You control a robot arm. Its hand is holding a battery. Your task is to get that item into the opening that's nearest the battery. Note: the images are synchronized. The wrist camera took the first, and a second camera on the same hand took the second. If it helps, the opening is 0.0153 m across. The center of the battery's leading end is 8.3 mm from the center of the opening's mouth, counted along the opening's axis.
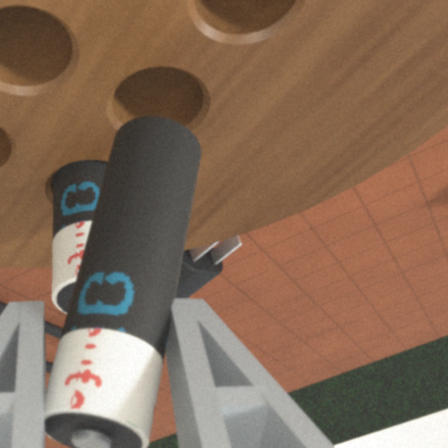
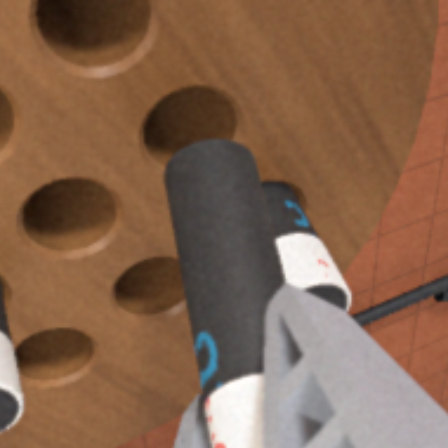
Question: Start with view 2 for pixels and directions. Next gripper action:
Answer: Swing the battery's tail end 11° right and 8° closer to the camera, pivoting on its tip. Shift the battery 0.9 mm closer to the camera. Then guide it straight in.
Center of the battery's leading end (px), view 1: (157, 147)
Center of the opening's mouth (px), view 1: (158, 106)
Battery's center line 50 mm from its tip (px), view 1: (92, 436)
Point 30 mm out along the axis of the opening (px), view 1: (171, 256)
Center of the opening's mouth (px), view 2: (192, 134)
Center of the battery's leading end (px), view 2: (209, 170)
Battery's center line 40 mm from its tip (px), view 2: (261, 408)
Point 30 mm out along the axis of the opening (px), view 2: (254, 262)
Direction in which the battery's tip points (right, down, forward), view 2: [-0.21, -0.86, 0.46]
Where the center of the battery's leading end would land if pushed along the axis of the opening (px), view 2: (194, 138)
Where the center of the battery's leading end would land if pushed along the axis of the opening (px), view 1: (154, 109)
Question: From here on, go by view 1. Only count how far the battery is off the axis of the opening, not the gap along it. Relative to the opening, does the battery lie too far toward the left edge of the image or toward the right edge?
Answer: It lies too far toward the left edge.
